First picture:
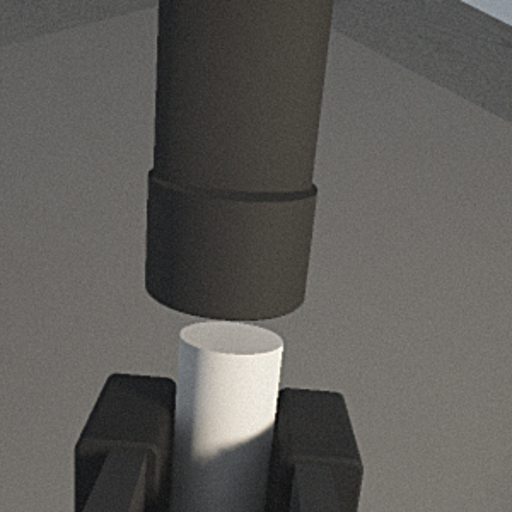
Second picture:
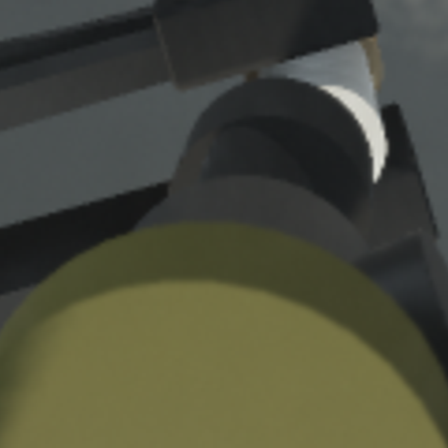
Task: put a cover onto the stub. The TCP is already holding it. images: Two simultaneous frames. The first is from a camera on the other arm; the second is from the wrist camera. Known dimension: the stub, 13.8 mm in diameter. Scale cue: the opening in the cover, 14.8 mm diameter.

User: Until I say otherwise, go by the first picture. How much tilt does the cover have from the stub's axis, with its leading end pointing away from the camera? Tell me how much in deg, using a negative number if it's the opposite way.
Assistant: 5

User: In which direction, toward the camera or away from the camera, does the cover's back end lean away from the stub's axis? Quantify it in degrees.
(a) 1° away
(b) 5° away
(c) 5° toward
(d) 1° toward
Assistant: c

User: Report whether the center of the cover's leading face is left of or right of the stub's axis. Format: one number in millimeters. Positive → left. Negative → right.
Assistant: 1.3

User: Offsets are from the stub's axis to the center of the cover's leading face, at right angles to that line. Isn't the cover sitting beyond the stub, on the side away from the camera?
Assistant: No

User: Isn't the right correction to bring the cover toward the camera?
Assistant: No
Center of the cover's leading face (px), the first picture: [225, 291]
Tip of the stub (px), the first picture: [231, 337]
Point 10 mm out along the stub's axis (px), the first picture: [237, 263]
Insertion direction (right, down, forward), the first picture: [-0.11, 0.92, 0.38]
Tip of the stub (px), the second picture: [322, 147]
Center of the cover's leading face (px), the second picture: [278, 169]
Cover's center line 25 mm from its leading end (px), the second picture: [258, 258]
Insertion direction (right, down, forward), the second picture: [-0.02, -0.09, 1.00]
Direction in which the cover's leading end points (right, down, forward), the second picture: [0.06, -0.11, 0.99]
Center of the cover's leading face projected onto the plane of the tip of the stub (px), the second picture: [277, 148]
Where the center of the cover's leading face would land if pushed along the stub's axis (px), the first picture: [220, 347]
